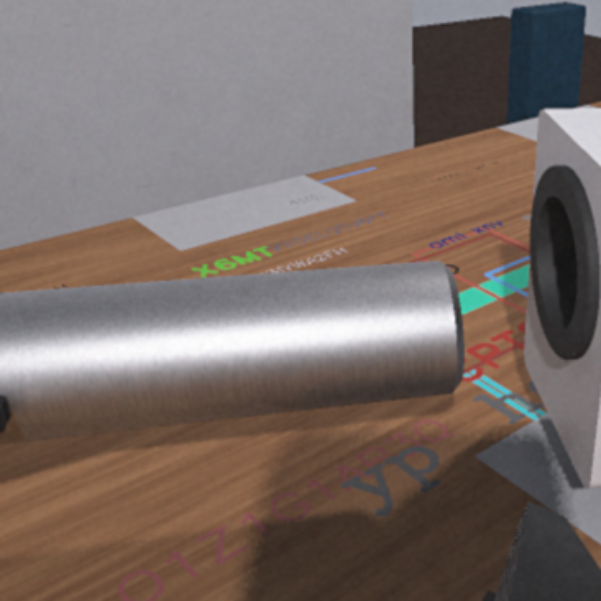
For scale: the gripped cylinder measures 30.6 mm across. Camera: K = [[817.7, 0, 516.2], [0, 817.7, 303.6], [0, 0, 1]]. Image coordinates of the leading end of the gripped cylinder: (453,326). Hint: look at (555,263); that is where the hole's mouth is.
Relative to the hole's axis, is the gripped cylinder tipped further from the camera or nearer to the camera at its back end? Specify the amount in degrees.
0.4° further
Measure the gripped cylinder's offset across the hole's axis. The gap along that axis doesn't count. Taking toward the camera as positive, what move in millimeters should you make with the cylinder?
6.4 mm
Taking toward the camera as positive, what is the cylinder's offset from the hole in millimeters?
-6.4 mm
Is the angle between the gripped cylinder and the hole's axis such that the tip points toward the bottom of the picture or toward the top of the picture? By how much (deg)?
0.2° up
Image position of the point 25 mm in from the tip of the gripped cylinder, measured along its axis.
(342,336)
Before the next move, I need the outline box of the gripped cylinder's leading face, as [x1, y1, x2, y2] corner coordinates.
[443, 269, 464, 384]
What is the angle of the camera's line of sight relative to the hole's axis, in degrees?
72.9
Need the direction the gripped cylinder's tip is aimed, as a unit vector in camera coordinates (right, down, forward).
[0.97, -0.09, 0.24]
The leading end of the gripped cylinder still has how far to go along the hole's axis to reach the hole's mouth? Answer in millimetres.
23.7 mm
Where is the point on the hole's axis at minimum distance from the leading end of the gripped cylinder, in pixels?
(453,271)
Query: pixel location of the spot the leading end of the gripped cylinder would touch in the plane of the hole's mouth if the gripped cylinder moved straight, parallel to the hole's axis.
(551,317)
